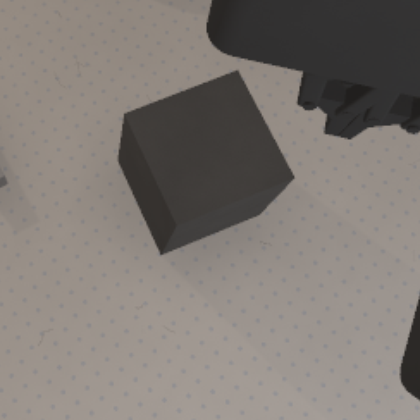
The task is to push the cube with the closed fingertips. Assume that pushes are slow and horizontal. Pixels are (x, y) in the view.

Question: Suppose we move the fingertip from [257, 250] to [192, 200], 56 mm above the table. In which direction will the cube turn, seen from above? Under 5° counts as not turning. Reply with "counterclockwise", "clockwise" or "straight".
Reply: clockwise

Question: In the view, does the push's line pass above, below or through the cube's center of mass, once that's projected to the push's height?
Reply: Below it

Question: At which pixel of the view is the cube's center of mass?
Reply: [197, 168]

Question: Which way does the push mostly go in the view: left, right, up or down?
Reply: left
